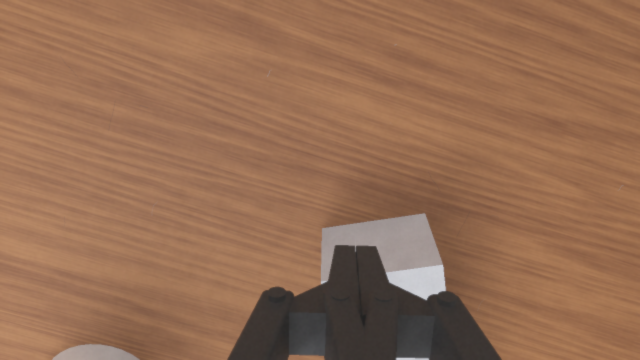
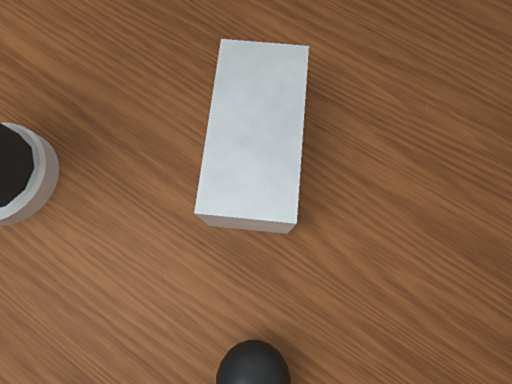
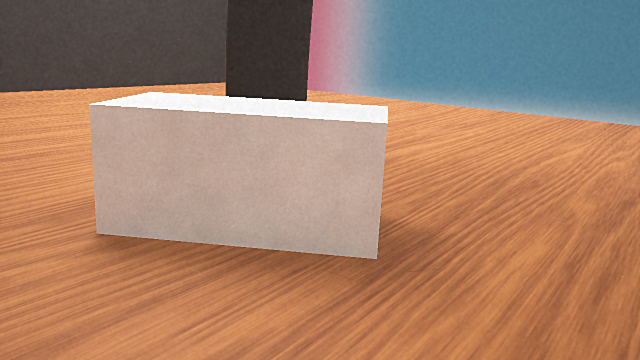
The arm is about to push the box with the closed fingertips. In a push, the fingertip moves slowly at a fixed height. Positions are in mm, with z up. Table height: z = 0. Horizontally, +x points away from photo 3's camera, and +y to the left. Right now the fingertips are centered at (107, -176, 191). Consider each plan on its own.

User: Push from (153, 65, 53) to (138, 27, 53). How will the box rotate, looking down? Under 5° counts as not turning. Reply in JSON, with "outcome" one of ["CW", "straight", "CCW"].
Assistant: {"outcome": "straight"}

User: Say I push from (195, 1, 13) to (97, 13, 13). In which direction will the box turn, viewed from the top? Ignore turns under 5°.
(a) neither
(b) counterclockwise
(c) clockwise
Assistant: b

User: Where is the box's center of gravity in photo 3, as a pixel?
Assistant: (251, 166)

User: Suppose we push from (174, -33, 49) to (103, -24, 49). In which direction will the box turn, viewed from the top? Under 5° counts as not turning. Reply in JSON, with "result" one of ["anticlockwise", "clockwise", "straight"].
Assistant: {"result": "clockwise"}

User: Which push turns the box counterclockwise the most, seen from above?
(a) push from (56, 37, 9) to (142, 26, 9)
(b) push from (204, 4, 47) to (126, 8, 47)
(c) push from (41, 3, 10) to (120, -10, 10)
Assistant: (b)
